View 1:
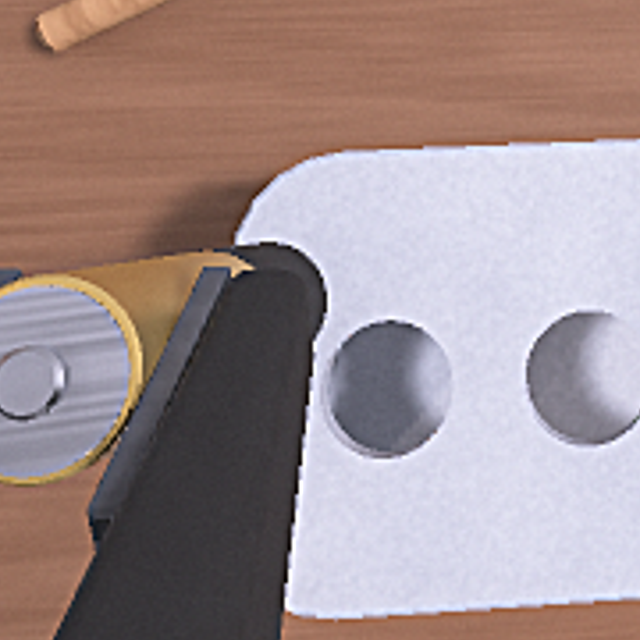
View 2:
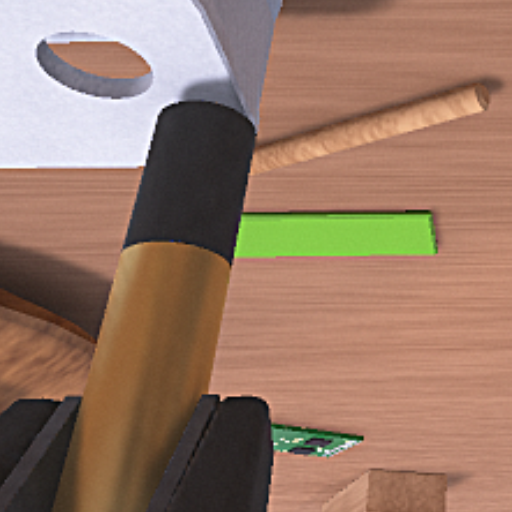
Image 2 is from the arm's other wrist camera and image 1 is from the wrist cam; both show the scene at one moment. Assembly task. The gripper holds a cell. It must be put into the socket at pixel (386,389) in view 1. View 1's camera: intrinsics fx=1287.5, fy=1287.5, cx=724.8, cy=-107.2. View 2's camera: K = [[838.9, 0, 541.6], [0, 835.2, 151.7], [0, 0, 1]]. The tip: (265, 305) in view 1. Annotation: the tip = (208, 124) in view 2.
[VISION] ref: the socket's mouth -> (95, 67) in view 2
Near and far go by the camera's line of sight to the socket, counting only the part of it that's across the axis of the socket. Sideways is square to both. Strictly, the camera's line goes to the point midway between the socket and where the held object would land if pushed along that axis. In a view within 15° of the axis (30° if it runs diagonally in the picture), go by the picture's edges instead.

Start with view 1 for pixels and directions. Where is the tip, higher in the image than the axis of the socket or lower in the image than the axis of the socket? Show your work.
Tip at (265, 305), socket at (386, 389)
Gap along the axis ≈ 2.3 mm
Pushed straight in, it lands at (272, 302)
Its miss has a component of 87.5 px up in the image
Scale that way ≈ 12.16 px/mm
Offset = 87.5 / 12.16 = 7.2 mm
Answer: higher

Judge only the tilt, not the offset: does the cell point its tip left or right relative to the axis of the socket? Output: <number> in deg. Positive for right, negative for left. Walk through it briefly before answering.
Tip at (265, 305)
30 mm back along its center line: (135, 347)
If it were straight, that would be at (132, 353)
The difference has a component of 2.4 px right
At about 16.44 px/mm, that's 2.4 / 16.44 = 0.1 mm
Its tail end leans asin(0.1 / 30) = 0° that way
Answer: 0

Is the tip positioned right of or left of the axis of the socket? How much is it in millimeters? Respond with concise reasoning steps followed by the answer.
Tip at (265, 305), socket at (386, 389)
Gap along the axis ≈ 2.3 mm
Pushed straight in, it lands at (272, 302)
Its miss has a component of 119.3 px left
Scale that way ≈ 11.75 px/mm
Offset = 119.3 / 11.75 = 10.2 mm
Answer: left, 10.2 mm

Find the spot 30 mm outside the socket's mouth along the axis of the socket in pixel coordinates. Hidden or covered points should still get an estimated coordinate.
(299, 465)

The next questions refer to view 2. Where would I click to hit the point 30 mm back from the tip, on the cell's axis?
(148, 390)

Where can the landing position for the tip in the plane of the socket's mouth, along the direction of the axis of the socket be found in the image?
(212, 108)

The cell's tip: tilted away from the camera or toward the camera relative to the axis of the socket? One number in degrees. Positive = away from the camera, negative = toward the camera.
-1
